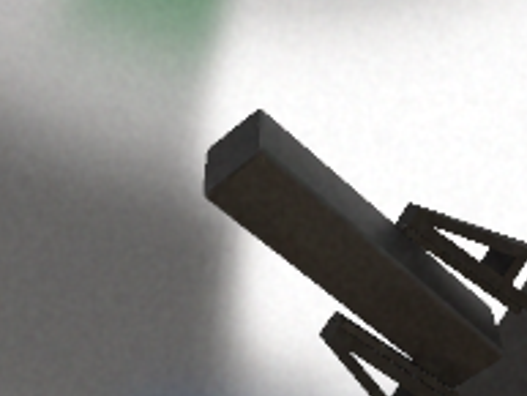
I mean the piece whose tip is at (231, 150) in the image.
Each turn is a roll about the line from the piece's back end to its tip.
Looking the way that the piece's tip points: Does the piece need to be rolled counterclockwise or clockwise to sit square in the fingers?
Clockwise
